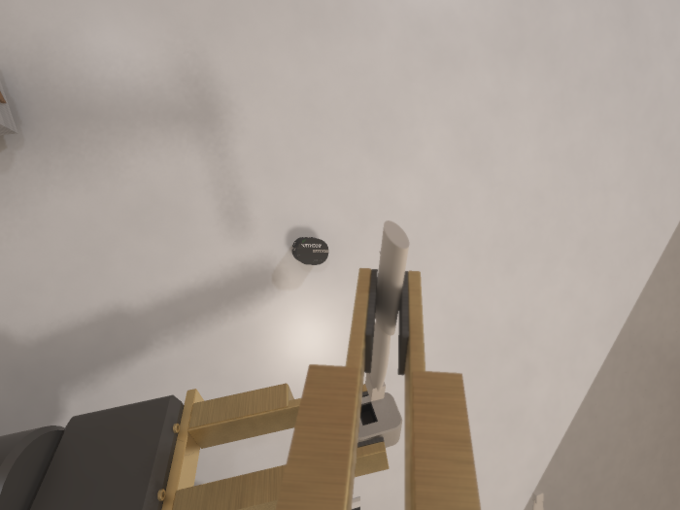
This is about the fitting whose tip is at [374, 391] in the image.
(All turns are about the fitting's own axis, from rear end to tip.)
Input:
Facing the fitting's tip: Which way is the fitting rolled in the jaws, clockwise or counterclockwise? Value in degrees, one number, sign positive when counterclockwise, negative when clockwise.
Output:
-21
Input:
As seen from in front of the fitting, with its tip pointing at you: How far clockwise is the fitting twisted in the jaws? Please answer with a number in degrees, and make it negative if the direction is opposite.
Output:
+21
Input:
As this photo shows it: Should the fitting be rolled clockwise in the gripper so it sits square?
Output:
yes
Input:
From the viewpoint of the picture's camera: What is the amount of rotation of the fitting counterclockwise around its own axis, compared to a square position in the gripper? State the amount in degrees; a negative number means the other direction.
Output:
+21
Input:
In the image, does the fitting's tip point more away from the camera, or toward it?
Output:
away
